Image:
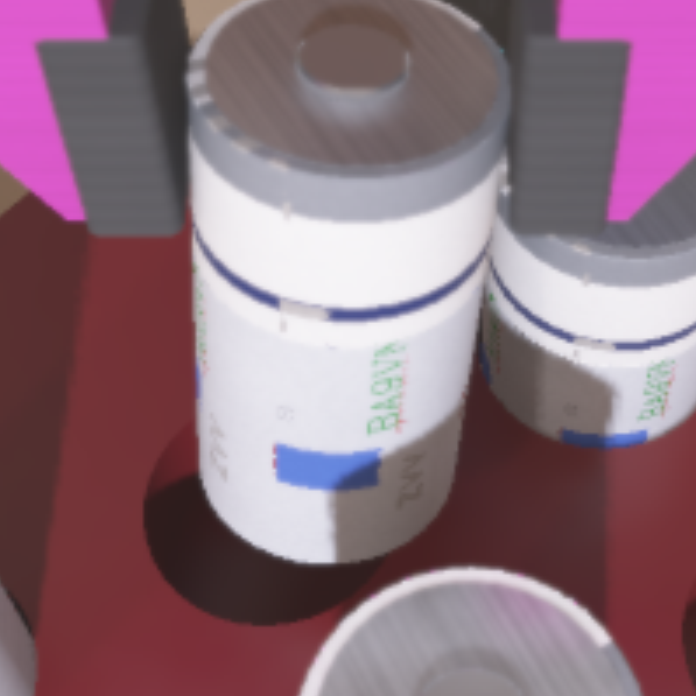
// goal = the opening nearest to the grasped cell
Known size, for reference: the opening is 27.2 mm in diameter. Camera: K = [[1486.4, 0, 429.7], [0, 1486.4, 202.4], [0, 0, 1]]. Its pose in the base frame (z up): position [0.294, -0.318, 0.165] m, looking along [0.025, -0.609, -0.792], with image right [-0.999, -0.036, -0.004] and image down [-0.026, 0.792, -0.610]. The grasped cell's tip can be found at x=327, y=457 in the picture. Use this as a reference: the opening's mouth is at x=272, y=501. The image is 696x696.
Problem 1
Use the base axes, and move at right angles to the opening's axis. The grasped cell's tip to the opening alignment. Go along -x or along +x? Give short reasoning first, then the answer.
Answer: Move right ≈ -6.3 mm, along [-0.97, -0.23, 0.00]
Move farther from the camera ≈ -0.4 mm, along [0.23, -0.97, 0.00]
x: -6.3 × -0.97 + -0.4 × 0.23 = 6.0 mm
=> +x
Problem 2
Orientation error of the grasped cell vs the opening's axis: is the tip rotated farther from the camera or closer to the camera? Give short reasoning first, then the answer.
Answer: Tip at x=327, y=457
50 mm back along its center line: x=352, y=69
If it were straight, that would be at x=289, y=144
The difference has a component of 72.5 px farther from the camera
At about 9.69 px/mm, that's 72.5 / 9.69 = 7.5 mm
Its top leans asin(7.5 / 50) = 9° that way, so its tip points closer to the camera
=> Closer
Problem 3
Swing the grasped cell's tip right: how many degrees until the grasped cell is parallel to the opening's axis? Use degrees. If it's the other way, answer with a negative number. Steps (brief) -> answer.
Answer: Tip at x=327, y=457
50 mm back along its center line: x=352, y=69
If it were straight, that would be at x=289, y=144
The difference has a component of 77.6 px right
At about 12.88 px/mm, that's 77.6 / 12.88 = 6.0 mm
Its top leans asin(6.0 / 50) = 7° that way, so its tip points left
=> 7
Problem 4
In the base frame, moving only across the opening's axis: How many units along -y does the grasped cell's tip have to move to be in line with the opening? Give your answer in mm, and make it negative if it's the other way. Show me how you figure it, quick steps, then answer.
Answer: Move right ≈ -6.3 mm, along [-0.97, -0.23, 0.00]
Move farther from the camera ≈ -0.4 mm, along [0.23, -0.97, 0.00]
y: -6.3 × -0.23 + -0.4 × -0.97 = 1.8 mm
=> -1.8
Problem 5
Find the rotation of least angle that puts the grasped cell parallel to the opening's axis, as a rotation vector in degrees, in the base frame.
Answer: [-10, 5, 0]
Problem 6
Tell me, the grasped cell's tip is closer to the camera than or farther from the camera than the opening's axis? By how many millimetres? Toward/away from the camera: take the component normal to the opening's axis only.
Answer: Farther, 0.4 mm
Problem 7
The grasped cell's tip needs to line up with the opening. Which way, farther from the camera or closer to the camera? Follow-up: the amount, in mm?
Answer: Closer, 0.4 mm
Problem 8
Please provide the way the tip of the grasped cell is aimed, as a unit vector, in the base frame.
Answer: [0.08, 0.17, -0.98]
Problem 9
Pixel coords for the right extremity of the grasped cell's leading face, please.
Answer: x=451, y=444
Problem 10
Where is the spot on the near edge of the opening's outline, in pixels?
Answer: x=290, y=623
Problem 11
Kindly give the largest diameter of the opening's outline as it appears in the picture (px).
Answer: 261 px
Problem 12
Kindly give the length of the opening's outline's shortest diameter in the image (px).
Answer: 232 px
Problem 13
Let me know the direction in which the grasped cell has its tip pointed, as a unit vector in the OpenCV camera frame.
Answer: [-0.09, 0.73, 0.67]
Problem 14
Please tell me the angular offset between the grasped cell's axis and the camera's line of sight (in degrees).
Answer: 38°
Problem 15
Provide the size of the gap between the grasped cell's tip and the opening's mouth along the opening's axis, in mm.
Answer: 6.7 mm
